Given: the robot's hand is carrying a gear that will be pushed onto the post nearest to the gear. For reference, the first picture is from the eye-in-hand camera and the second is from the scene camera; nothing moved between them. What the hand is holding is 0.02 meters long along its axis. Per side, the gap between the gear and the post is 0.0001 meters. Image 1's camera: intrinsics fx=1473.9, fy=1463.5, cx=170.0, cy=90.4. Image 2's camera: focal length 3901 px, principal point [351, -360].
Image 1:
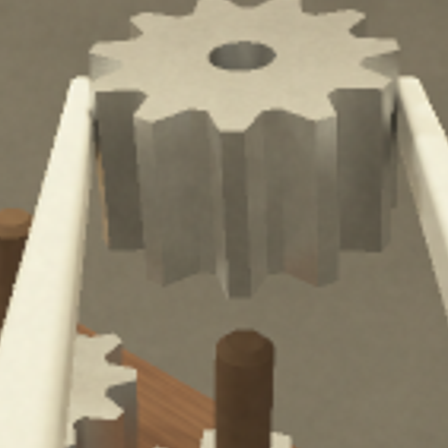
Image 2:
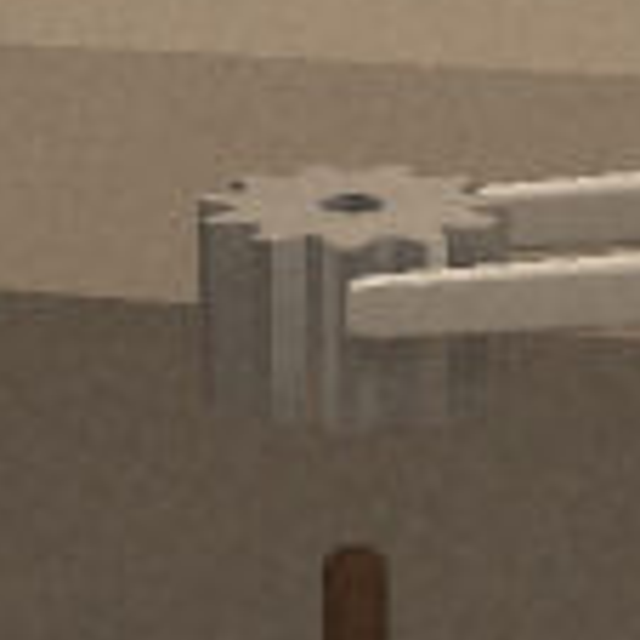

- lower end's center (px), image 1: [248, 212]
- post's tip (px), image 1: [245, 340]
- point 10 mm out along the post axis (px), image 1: [247, 272]
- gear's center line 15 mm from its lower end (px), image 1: [243, 98]
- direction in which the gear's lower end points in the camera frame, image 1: [0.06, 0.89, 0.46]
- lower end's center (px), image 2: [352, 384]
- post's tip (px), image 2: [355, 550]
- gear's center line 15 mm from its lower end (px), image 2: [352, 251]
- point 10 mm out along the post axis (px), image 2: [353, 460]
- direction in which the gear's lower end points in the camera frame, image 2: [0.00, 0.99, 0.13]
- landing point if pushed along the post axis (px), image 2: [355, 550]
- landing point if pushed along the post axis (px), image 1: [244, 340]

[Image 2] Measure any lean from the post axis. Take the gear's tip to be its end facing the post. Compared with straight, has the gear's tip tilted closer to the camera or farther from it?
Farther from the camera.

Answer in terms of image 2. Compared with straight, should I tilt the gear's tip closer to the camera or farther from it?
Closer to the camera.

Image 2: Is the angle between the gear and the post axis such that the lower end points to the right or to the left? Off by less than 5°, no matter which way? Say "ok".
ok
